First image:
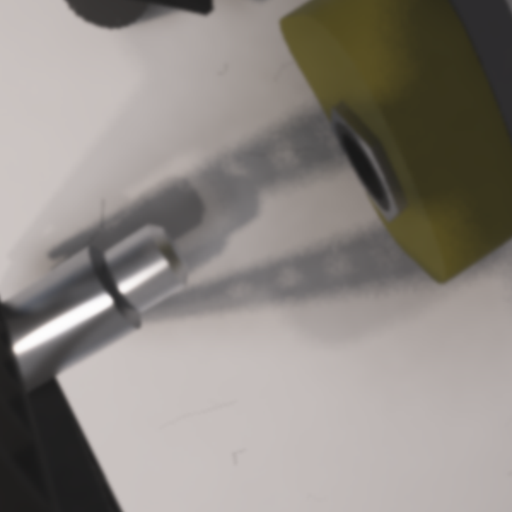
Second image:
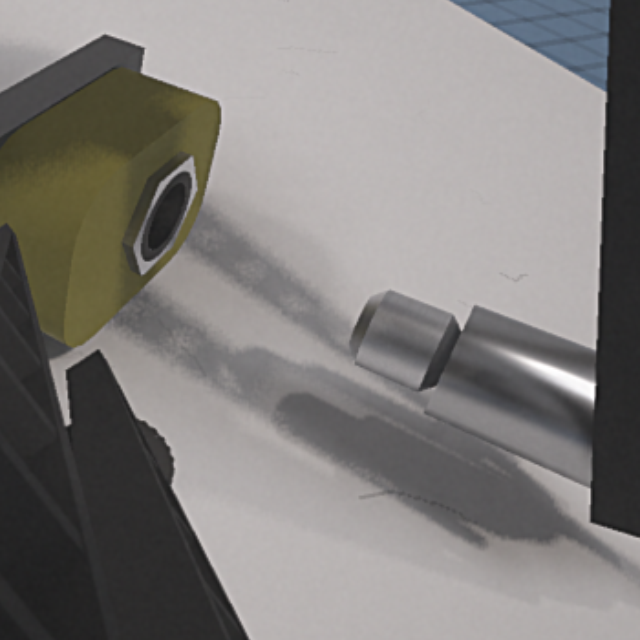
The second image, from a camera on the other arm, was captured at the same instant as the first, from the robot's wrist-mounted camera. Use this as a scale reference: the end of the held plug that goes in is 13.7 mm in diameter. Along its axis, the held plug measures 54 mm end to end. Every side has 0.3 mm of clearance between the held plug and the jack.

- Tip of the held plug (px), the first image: [176, 249]
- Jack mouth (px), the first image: [362, 166]
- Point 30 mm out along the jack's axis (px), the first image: [233, 246]
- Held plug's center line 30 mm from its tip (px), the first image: [50, 326]
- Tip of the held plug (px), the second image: [360, 321]
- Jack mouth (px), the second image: [166, 216]
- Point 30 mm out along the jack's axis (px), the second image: [315, 283]
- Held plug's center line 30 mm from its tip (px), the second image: [563, 406]
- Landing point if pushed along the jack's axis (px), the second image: [152, 227]
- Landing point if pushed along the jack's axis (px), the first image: [351, 141]
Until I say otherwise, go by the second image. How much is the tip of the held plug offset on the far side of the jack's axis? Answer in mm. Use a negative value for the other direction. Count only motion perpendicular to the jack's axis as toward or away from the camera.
-4.9
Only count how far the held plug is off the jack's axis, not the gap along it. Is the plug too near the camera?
Yes
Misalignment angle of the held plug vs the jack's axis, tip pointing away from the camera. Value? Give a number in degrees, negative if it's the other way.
1
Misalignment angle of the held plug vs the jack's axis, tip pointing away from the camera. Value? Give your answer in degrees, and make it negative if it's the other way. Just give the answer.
1
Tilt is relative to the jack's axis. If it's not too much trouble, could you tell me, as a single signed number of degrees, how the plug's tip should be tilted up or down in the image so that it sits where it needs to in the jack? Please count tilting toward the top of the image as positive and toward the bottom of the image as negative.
+2°
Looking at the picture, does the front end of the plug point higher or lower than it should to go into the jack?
lower
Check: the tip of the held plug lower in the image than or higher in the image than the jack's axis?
Lower
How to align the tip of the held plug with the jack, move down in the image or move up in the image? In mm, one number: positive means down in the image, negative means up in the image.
-2.9
